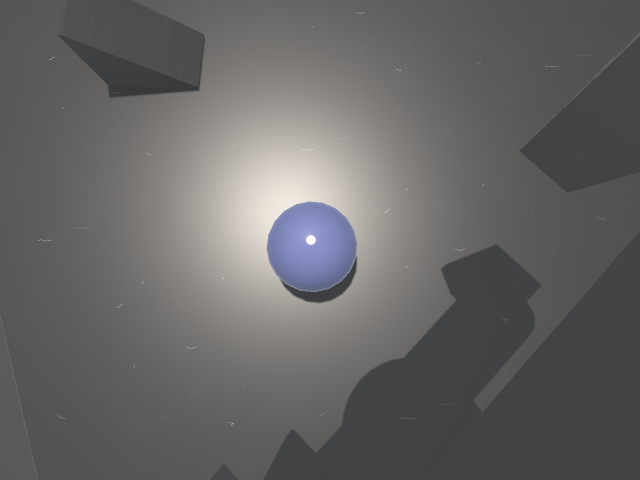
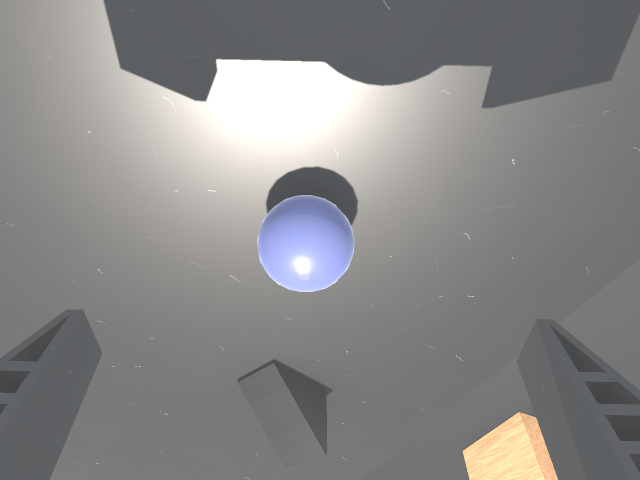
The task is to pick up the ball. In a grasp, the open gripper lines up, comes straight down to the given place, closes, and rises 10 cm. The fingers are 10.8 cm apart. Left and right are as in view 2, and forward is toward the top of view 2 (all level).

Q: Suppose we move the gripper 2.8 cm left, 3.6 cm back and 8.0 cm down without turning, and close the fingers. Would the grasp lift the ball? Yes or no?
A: Yes

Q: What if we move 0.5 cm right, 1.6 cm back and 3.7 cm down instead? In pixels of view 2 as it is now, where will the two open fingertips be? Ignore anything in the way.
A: [168, 278] and [488, 284]
